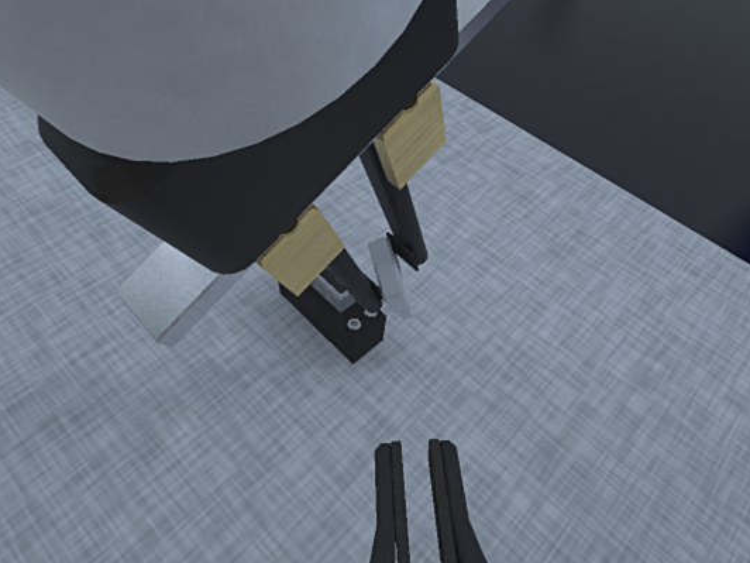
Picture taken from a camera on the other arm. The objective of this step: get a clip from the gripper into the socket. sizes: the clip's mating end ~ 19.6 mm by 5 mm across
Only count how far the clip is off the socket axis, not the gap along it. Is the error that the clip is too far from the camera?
No
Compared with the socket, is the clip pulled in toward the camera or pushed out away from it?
Pulled in
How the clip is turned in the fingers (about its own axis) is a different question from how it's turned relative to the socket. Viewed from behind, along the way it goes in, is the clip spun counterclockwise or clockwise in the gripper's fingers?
clockwise
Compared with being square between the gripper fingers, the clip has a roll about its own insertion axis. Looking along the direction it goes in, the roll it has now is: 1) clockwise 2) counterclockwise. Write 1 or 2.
1
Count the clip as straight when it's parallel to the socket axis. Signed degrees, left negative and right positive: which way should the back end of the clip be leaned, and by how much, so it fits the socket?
+15°
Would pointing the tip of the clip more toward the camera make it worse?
No
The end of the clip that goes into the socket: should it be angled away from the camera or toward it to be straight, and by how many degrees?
Toward the camera, 19°
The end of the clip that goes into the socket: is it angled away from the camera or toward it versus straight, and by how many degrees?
Away from the camera, 19°
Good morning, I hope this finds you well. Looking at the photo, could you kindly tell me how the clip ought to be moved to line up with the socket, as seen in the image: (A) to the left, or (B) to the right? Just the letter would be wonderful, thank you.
A
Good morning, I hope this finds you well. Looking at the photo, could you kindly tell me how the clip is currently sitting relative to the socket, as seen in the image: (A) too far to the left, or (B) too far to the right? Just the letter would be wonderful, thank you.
B
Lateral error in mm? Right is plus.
32.7 mm
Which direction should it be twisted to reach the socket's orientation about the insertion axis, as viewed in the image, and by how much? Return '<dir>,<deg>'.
counterclockwise,31
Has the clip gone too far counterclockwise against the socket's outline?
No
